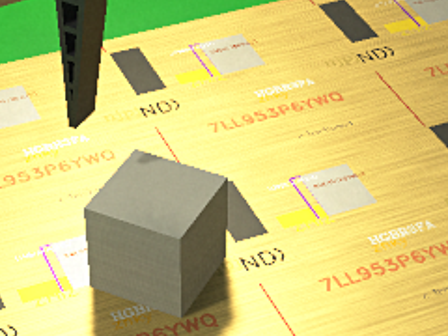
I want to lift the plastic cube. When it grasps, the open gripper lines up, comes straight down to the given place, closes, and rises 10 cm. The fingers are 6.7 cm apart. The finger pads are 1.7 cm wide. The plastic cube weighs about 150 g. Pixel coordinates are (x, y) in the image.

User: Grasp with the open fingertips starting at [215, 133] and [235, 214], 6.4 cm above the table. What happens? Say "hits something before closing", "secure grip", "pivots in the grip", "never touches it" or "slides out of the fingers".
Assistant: never touches it
